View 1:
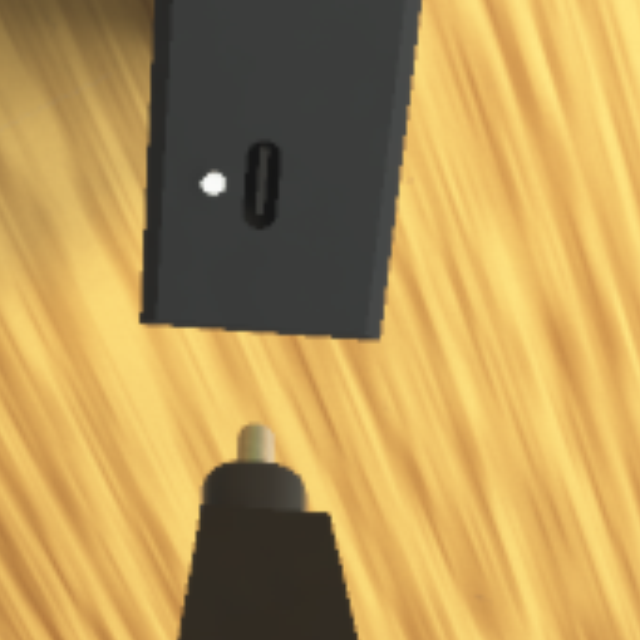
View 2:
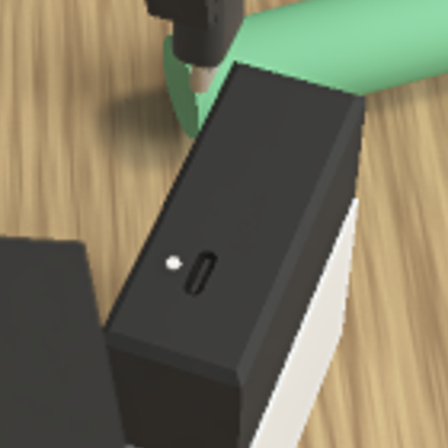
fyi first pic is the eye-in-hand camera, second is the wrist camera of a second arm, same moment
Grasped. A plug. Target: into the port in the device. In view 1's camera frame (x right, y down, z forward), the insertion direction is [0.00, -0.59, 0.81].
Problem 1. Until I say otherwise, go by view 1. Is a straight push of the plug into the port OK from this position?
Yes. It's lined up and straight, so slide it straight in.
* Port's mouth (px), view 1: (261, 185)
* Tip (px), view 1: (252, 468)
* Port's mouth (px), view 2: (200, 272)
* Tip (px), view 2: (206, 73)
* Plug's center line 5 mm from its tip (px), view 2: (207, 47)
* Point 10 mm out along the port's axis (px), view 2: (201, 231)
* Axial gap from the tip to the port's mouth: 0.0438 m
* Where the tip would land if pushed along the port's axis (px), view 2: (200, 272)
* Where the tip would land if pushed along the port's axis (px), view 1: (261, 185)
